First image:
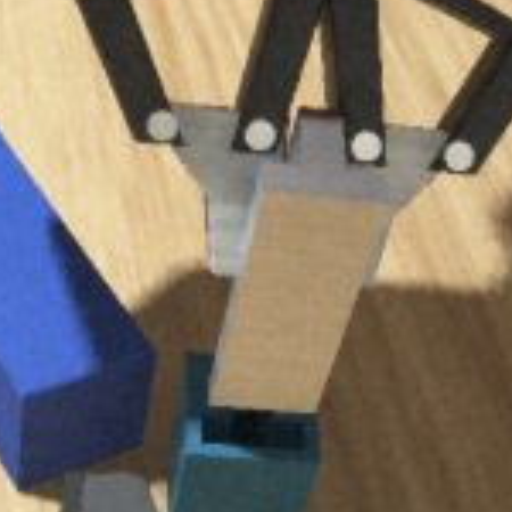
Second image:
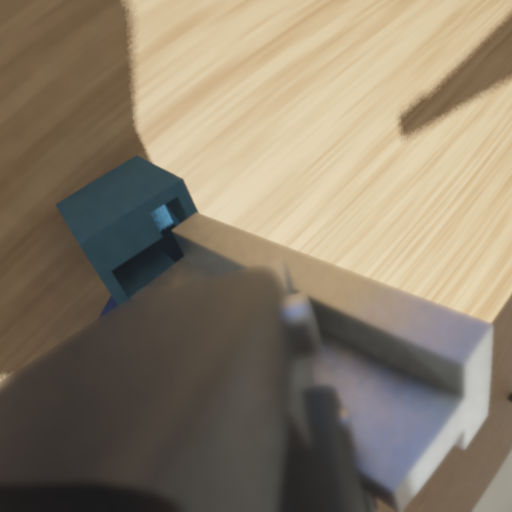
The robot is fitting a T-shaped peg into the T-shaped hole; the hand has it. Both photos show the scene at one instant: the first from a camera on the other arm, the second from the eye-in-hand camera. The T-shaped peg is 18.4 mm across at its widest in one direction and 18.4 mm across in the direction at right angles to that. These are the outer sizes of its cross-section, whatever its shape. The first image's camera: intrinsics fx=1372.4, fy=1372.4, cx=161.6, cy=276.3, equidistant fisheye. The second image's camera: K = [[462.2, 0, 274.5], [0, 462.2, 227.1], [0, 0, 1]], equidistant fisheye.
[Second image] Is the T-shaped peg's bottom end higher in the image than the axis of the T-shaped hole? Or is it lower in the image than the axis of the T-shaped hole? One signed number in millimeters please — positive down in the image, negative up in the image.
0.1
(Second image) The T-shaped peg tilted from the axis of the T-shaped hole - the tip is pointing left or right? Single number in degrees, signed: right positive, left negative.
-6.5
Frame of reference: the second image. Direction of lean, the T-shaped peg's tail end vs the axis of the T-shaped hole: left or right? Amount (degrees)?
6.5° right
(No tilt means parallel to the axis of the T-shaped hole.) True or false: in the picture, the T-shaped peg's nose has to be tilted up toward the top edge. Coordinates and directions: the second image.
True
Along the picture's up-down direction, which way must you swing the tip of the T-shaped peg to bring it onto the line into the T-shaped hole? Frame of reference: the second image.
Upward
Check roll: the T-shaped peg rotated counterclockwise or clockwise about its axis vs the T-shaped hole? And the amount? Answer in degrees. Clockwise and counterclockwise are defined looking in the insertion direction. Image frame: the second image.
0.0°
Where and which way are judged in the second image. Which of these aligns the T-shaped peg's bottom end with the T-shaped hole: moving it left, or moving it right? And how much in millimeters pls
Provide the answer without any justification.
0.2 mm right
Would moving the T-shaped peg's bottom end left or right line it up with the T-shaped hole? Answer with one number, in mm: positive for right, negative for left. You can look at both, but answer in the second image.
0.2
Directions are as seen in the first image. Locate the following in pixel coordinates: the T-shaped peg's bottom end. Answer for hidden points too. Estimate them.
(261,365)
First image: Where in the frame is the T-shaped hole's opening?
(252,406)
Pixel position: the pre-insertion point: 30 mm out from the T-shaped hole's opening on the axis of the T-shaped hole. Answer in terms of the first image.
(280,292)
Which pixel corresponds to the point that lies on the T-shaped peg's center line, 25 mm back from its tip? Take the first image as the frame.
(286,279)
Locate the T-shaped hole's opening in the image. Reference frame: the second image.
(158,258)
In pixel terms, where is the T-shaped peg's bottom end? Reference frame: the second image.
(178,280)
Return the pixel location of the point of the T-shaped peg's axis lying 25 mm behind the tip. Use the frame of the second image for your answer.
(265,334)
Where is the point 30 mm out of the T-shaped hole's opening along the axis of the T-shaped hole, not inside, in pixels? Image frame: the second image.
(230,327)
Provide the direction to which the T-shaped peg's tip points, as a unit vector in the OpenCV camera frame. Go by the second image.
[-0.66, -0.23, 0.72]
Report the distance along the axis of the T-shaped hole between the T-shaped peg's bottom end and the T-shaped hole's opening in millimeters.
10.9 mm
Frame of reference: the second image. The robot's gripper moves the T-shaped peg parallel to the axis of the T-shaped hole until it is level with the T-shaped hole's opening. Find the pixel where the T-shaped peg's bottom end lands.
(157,259)
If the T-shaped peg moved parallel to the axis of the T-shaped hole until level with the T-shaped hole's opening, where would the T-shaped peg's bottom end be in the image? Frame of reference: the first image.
(252,405)
